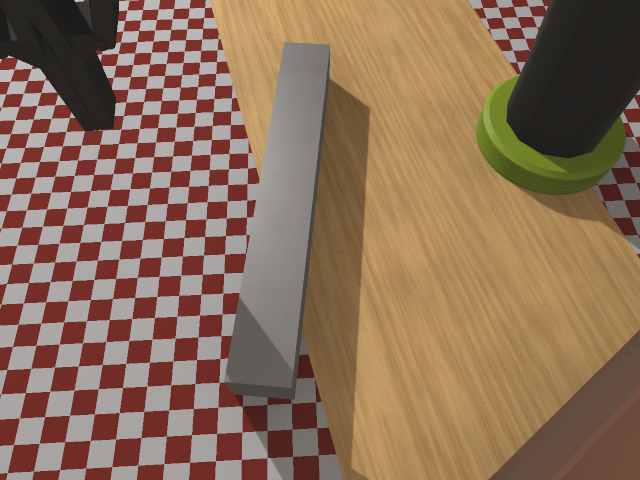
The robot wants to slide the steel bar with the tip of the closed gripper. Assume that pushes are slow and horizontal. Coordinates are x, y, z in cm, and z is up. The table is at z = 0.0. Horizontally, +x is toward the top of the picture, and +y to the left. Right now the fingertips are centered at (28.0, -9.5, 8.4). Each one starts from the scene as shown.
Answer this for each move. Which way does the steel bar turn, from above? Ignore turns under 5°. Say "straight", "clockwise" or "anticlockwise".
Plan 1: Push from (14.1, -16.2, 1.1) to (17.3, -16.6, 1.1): straight
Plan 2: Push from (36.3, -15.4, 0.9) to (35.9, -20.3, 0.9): clockwise
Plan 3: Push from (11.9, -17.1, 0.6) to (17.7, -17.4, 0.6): straight
